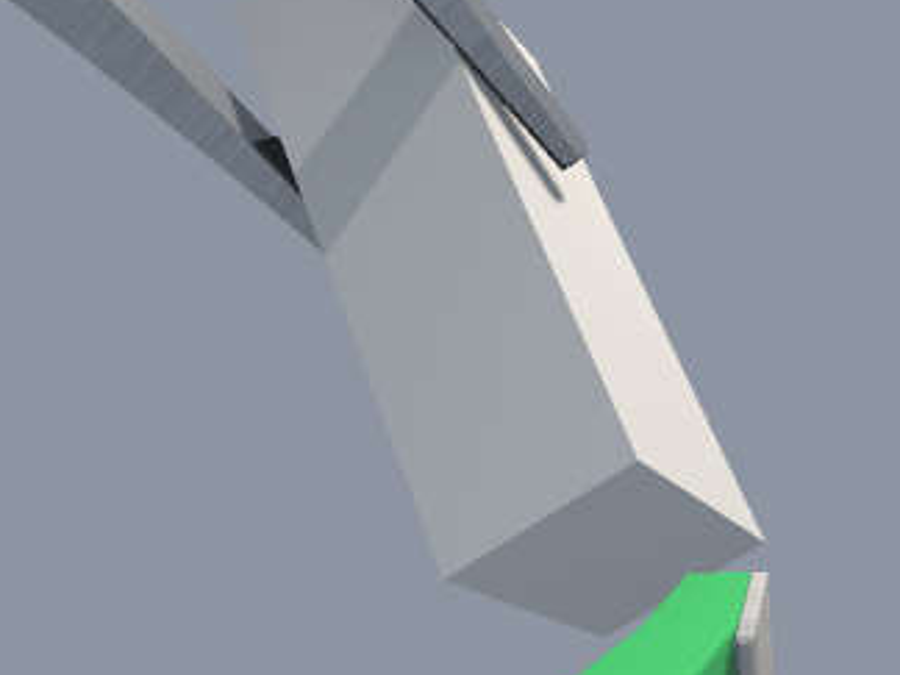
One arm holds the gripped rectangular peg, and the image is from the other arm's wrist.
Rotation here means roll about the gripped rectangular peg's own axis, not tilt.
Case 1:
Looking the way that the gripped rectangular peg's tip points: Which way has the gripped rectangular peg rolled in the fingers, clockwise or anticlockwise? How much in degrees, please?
13° anticlockwise
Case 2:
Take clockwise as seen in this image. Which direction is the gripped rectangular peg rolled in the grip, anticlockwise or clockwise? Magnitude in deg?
13° clockwise
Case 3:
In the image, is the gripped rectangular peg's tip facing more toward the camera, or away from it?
toward
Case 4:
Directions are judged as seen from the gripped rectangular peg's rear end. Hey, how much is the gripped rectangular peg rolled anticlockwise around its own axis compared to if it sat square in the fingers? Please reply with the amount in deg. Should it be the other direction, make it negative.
13
